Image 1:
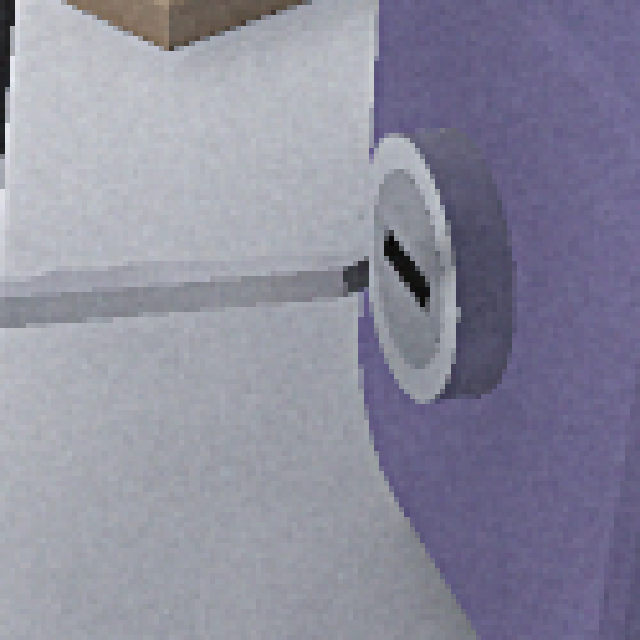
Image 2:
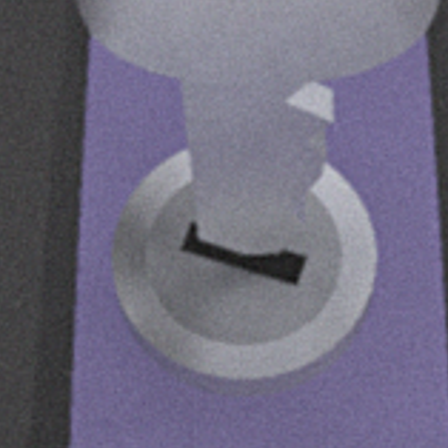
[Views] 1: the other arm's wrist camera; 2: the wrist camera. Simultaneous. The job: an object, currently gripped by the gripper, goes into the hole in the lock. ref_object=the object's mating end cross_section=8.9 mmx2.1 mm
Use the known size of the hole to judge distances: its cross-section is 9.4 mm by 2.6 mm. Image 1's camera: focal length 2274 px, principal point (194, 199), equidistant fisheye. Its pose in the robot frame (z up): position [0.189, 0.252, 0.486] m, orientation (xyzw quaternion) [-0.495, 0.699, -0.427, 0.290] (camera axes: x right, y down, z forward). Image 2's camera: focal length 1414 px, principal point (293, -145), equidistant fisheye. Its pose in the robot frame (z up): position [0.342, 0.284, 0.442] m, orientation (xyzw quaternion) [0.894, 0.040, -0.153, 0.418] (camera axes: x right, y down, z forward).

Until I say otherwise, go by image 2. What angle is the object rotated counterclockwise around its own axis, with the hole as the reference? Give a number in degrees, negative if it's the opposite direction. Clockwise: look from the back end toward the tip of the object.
19

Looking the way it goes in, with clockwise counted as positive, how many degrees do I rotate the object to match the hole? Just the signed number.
+19

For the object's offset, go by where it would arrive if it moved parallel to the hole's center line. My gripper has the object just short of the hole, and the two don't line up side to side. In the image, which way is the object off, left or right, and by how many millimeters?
Right, 1.3 mm

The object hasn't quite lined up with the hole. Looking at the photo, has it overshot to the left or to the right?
It has overshot to the right.

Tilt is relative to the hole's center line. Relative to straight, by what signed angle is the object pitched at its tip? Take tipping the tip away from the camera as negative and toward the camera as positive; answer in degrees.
-2°
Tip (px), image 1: (363, 269)
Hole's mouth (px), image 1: (407, 269)
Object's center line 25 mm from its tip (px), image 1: (32, 297)
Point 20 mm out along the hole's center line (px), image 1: (145, 302)
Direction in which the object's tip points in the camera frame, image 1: [0.96, -0.07, 0.25]
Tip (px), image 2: (261, 239)
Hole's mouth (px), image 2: (243, 253)
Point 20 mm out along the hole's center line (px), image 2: (239, 131)
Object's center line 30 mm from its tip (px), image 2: (258, 42)
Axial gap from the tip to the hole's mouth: 3.0 mm
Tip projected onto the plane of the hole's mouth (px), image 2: (261, 255)
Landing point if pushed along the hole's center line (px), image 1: (400, 264)

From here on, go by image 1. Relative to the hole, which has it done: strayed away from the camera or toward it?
away

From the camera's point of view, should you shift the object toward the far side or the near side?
The near side
